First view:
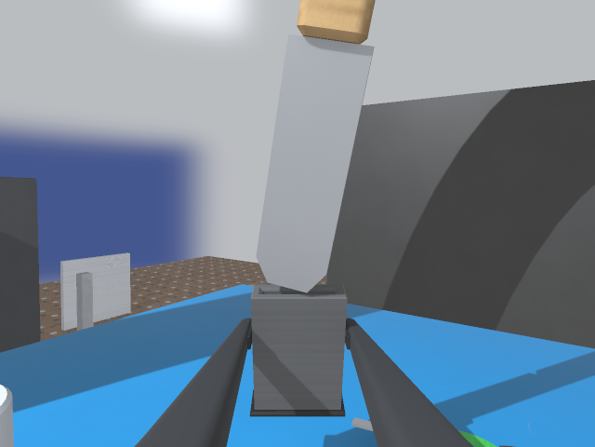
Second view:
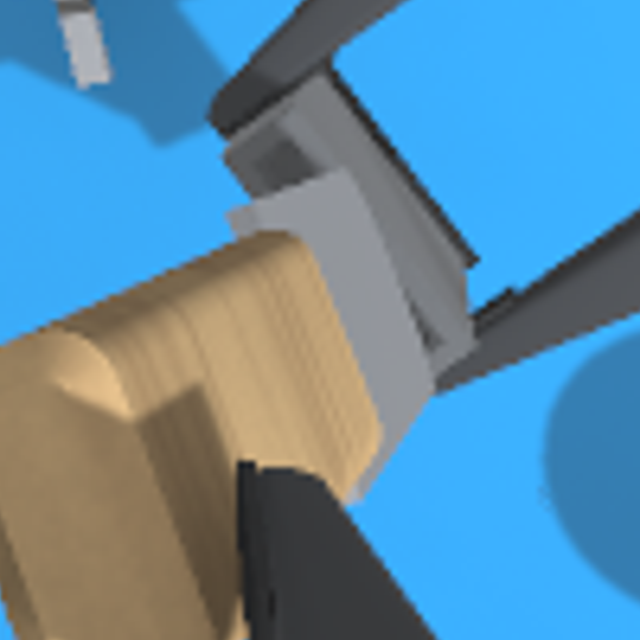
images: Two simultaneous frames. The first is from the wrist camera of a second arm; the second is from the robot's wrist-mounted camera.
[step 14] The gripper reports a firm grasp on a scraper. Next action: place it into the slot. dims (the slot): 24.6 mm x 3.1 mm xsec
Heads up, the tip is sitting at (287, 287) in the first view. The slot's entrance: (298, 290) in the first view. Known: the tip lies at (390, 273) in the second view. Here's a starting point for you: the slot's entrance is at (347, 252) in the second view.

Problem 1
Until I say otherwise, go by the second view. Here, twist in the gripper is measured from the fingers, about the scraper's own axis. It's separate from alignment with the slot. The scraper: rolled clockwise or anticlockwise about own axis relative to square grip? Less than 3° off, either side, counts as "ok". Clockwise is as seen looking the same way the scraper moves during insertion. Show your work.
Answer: Across its tip, its midline runs from (365, 211) to (416, 336)
Square in the fingers, that would run from (391, 207) to (390, 340)
So it's rolled about 23° anticlockwise
=> Anticlockwise
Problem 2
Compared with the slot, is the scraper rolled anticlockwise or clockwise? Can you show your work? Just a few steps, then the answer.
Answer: Across its tip, its midline runs from (365, 211) to (416, 336)
Matched to the slot, that would run from (351, 219) to (430, 328)
So it's rolled about 14° clockwise
=> Clockwise
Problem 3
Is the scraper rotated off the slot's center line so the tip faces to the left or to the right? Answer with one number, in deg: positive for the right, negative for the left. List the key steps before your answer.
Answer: Tip at (390, 273)
50 mm back along its center line: (330, 323)
If it were straight, that would be at (392, 397)
The difference has a component of 61.5 px to the left
At about 12.09 px/mm, that's 61.5 / 12.09 = 5.1 mm
Its back end leans asin(5.1 / 50) = 6° that way, so its tip points to the right
=> 6
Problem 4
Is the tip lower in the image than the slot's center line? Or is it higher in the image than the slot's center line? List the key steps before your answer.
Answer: Tip at (390, 273), slot at (347, 252)
Gap along the axis ≈ 2.7 mm
Pushed straight in, it lands at (390, 268)
Its miss has a component of 14.2 px toward the bottom of the picture
Scale that way ≈ 9.69 px/mm
Offset = 14.2 / 9.69 = 1.5 mm
=> Lower
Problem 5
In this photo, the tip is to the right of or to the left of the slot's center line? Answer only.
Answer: Right
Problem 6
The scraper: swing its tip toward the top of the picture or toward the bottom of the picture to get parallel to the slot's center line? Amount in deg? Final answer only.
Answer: 7° up
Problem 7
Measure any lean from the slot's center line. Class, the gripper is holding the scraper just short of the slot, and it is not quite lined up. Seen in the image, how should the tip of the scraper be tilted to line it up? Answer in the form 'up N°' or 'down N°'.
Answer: up 7°
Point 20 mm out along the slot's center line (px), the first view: (299, 233)
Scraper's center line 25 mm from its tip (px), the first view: (300, 213)
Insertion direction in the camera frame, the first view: [-0.01, 0.95, 0.31]
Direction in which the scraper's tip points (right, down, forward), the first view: [-0.17, 0.94, 0.30]
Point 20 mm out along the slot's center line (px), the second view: (344, 294)
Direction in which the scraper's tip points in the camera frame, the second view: [0.22, 0.11, 0.97]
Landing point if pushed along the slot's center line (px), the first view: (287, 294)
